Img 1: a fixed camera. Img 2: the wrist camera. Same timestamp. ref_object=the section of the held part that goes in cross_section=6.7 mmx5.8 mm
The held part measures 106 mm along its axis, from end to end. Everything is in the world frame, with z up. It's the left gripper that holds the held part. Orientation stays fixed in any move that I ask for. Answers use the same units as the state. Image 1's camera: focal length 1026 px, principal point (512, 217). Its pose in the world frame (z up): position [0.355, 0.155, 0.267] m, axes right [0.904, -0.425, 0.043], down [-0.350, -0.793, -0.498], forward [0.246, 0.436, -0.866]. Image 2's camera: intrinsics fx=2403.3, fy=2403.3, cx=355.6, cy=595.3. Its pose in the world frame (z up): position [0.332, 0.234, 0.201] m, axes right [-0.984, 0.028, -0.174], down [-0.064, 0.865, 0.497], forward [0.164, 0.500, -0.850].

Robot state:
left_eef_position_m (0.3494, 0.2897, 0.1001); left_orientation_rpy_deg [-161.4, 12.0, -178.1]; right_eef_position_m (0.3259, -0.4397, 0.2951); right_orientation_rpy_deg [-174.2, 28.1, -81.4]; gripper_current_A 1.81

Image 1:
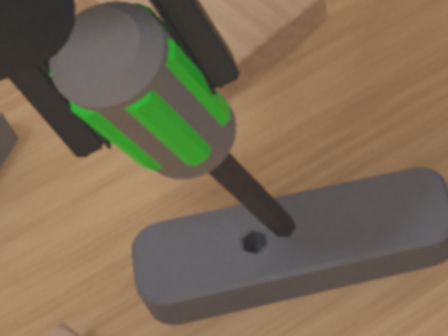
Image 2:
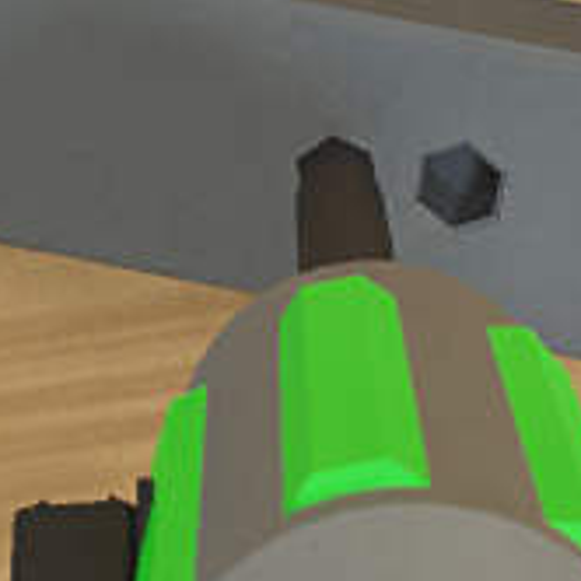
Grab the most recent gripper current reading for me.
1.81 A
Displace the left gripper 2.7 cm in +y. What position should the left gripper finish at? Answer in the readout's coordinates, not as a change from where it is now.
(0.3494, 0.3167, 0.1001)
